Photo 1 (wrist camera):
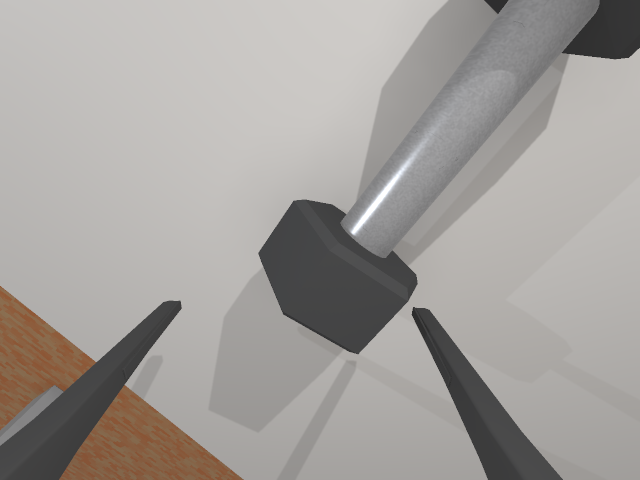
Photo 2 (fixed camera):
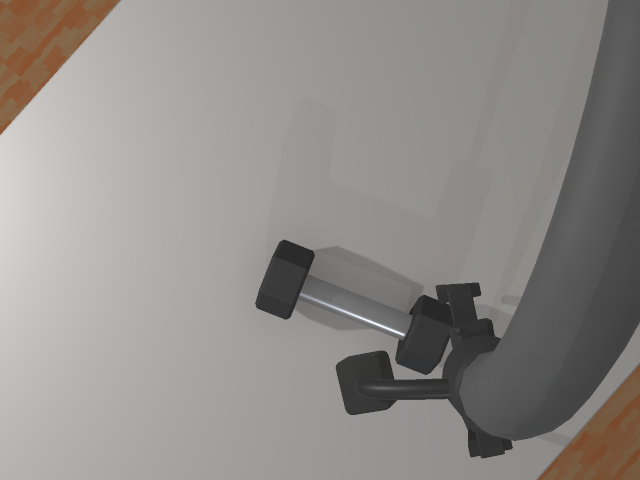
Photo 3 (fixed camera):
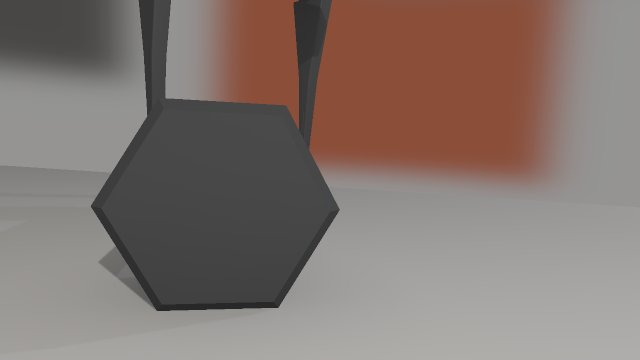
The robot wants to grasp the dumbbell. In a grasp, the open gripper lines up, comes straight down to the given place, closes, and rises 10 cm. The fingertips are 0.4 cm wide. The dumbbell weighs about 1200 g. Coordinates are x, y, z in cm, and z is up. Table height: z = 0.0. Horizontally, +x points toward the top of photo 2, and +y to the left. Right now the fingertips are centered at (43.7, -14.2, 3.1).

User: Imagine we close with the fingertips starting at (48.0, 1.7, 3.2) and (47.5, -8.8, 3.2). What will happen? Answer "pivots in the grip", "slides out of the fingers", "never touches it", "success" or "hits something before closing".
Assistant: hits something before closing
